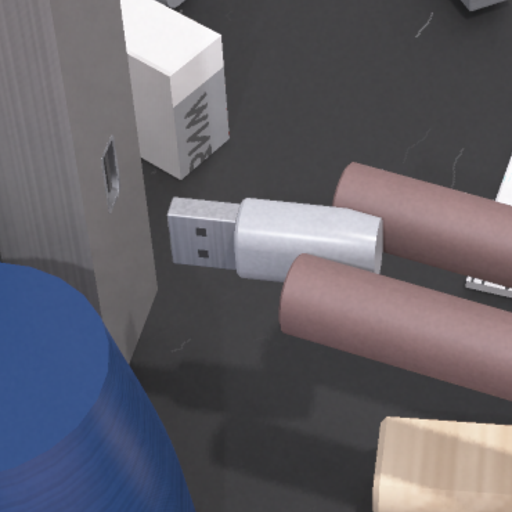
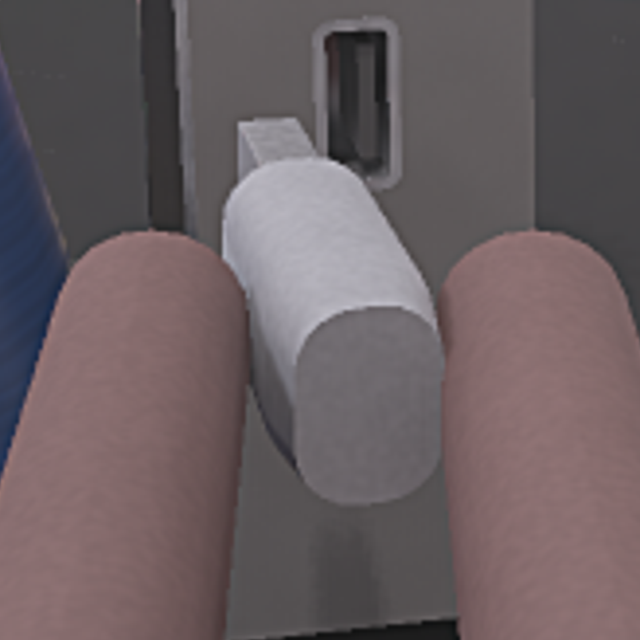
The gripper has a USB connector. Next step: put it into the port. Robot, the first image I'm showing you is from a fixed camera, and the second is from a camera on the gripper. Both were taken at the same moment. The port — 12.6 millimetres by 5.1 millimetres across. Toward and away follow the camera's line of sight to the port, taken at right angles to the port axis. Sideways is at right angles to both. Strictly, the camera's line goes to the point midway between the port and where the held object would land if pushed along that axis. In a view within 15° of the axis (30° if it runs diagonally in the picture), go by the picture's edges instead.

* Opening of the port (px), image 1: (111, 174)
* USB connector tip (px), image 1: (172, 230)
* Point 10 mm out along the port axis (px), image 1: (166, 182)
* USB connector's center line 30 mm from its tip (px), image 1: (345, 248)
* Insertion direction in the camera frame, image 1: [-0.98, -0.14, 0.13]
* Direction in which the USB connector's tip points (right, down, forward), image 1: [-0.99, -0.10, 0.10]
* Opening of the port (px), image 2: (358, 105)
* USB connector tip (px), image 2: (268, 196)
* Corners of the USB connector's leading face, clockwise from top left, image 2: (237, 120), (297, 116), (299, 270), (239, 275)
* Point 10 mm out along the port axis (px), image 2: (378, 146)
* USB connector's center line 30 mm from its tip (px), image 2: (349, 364)
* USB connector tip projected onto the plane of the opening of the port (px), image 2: (249, 137)
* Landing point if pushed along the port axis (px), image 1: (96, 218)
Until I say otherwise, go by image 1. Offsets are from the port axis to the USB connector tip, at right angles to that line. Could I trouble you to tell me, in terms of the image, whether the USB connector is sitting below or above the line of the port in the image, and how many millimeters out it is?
Below, 8 mm
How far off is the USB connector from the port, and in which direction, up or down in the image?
8 mm down
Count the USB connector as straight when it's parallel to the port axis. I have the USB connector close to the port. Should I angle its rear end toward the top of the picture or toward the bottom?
Bottom
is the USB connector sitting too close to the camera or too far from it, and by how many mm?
too close to the camera, 5 mm
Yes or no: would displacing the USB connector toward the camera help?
No
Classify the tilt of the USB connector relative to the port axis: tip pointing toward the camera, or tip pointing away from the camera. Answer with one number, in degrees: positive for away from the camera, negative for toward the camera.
-1.5
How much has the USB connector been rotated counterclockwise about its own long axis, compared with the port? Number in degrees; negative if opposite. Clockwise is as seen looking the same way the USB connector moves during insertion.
-1.6
